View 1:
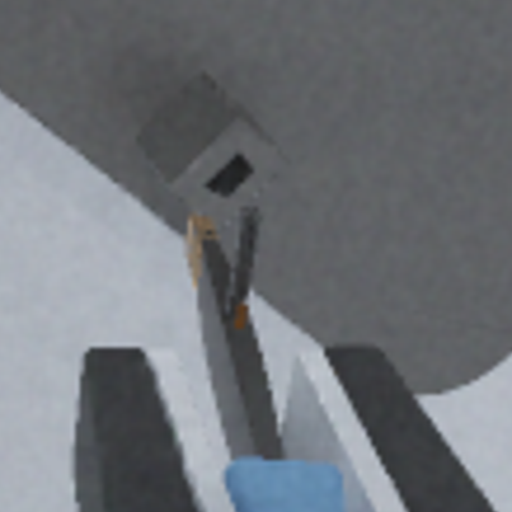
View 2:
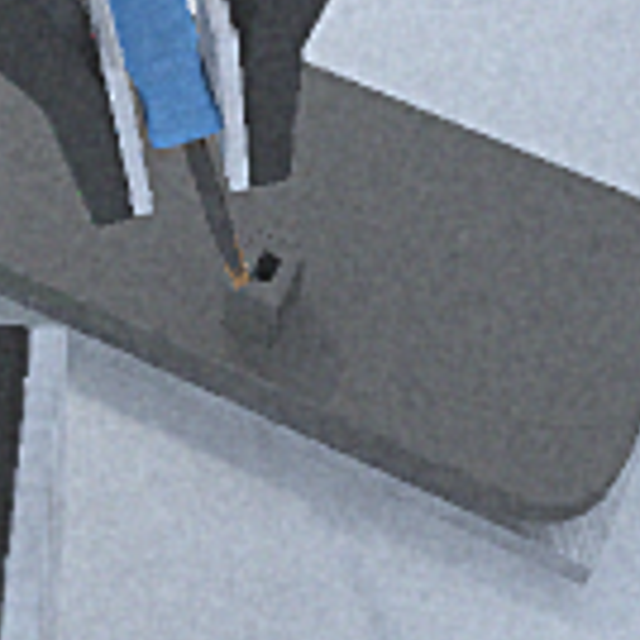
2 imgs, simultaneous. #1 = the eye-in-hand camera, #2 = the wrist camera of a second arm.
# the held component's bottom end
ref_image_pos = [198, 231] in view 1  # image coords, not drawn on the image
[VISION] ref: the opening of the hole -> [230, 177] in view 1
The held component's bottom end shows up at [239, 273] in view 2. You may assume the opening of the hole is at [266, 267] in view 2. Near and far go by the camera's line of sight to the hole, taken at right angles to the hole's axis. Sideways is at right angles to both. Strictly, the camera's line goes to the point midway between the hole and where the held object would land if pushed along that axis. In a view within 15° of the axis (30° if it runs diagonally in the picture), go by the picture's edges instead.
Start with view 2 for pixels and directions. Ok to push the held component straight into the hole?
No. Swing the held component's tail end 10° right and 3° away from the camera, pivoting on its tip. Turn it 40° clockwise, as seen from its tail end. Shift the held component 3.5 mm right and 4.2 mm away from the camera. Then guide it straight in.

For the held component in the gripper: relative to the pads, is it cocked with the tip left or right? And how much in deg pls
6° right

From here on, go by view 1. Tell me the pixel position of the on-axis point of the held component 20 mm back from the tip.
[228, 342]

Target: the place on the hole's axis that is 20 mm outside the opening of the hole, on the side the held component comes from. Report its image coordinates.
[306, 278]

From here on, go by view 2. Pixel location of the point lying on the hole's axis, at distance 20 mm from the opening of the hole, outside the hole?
[273, 191]

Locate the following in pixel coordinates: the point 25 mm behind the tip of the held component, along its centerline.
[207, 182]

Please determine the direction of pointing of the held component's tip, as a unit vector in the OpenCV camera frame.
[0.18, 0.45, 0.87]

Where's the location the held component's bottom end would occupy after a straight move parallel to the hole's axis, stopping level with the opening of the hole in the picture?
[237, 293]

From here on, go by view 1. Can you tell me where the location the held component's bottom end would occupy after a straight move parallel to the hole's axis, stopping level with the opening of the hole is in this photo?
[181, 204]

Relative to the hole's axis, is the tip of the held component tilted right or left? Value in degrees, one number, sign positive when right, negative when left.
8
